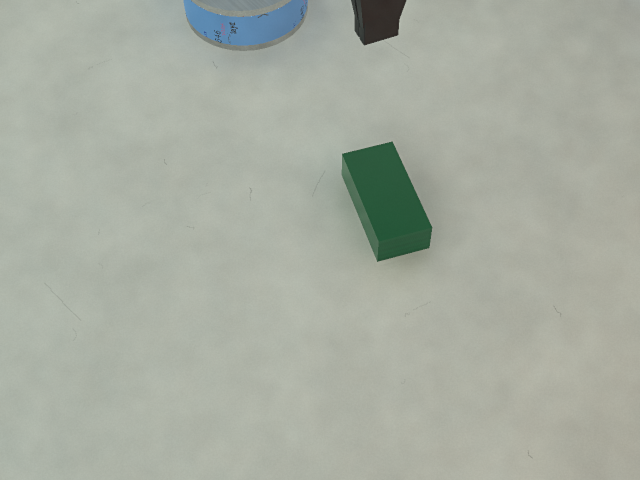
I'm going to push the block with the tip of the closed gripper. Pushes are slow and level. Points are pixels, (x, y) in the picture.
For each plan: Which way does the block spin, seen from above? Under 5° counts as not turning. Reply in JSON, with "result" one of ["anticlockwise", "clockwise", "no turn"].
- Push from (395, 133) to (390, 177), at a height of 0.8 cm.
{"result": "no turn"}
